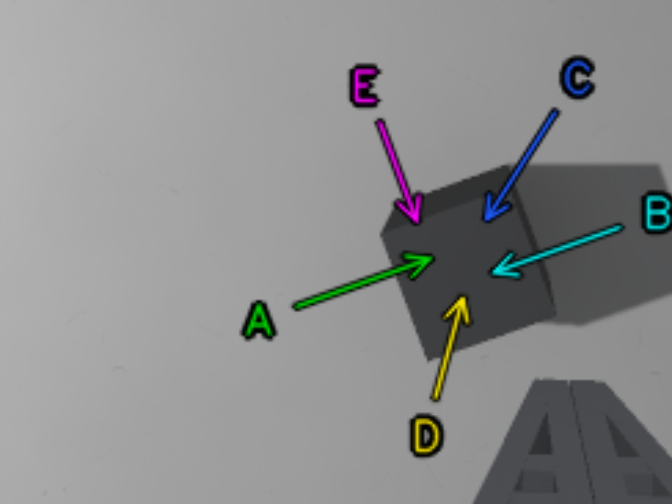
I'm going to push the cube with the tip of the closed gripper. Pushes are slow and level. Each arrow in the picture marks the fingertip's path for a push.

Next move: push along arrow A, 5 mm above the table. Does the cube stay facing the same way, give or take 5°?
Yes

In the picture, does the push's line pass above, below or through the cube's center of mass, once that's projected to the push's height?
Through it

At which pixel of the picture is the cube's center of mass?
[470, 256]

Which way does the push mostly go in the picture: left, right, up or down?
right
